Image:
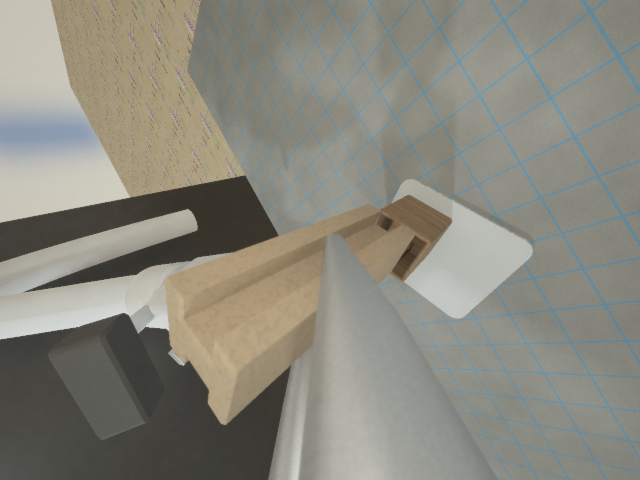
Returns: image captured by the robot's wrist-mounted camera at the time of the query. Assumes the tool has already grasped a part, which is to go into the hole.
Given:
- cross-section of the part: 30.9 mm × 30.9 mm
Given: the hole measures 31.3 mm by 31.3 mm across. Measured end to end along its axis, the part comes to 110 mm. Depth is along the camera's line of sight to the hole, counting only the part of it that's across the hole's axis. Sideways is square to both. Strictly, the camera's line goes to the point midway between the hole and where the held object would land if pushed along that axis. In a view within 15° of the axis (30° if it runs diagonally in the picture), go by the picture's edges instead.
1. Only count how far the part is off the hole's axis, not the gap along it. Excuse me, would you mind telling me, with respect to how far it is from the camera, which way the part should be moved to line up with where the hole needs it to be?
Farther from the camera
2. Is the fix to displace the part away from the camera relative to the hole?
Yes
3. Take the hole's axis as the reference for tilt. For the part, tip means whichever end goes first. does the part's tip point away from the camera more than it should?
yes
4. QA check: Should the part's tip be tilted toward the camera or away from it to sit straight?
The tip should be tilted 5.1° toward the camera.
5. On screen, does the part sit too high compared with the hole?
Yes
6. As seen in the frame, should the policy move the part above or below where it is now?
Below
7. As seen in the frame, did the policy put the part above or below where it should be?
Above
